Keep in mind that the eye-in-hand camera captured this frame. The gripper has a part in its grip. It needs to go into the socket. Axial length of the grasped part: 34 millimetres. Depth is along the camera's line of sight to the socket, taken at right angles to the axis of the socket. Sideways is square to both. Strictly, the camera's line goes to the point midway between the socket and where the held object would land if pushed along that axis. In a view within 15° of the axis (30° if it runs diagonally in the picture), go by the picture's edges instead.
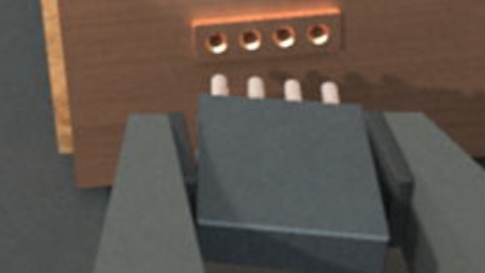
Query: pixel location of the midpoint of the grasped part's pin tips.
(273, 84)
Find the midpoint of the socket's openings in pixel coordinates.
(267, 38)
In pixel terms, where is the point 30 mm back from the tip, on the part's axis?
(287, 226)
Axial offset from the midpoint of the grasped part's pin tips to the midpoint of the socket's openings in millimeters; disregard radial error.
11.2 mm
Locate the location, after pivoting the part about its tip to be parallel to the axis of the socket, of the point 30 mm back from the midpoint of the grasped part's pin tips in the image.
(325, 226)
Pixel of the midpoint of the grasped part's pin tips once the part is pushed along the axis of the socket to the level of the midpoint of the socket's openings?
(259, 43)
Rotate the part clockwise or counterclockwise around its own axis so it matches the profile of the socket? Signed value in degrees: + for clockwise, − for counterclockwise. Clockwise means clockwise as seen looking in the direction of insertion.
-5
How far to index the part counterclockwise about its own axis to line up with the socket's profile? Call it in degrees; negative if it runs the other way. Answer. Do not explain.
5
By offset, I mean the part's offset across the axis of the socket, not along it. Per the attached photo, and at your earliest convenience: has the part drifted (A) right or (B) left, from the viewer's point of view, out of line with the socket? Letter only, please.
B
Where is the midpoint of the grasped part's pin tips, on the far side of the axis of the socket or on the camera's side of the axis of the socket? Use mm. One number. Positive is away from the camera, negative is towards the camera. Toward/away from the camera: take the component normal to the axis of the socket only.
0.5
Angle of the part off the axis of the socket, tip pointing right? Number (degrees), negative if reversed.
8
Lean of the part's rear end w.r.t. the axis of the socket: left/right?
Left
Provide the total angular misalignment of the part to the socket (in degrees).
8°
